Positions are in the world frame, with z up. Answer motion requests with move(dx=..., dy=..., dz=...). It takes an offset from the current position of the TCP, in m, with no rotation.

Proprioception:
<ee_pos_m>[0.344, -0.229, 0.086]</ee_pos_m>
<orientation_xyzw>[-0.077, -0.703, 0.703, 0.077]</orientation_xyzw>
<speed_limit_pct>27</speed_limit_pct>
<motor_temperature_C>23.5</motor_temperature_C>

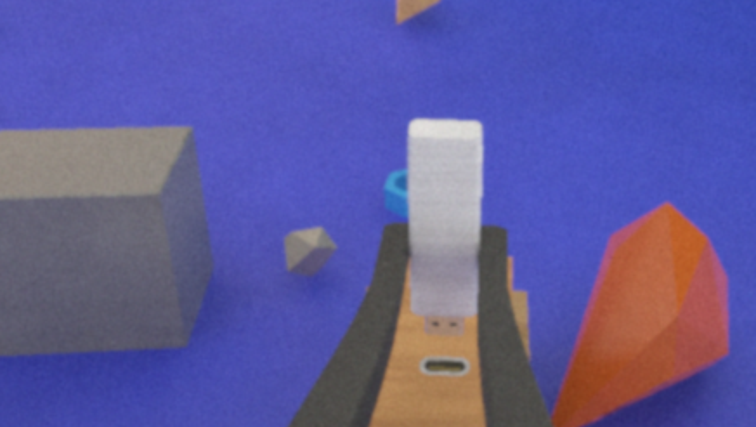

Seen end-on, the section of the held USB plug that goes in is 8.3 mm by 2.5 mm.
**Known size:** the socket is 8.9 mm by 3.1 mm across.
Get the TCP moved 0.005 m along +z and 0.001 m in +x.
move(dx=0.001, dy=0.000, dz=0.005)

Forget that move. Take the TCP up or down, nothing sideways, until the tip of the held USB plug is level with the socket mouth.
move(dx=0.000, dy=0.000, dz=-0.009)
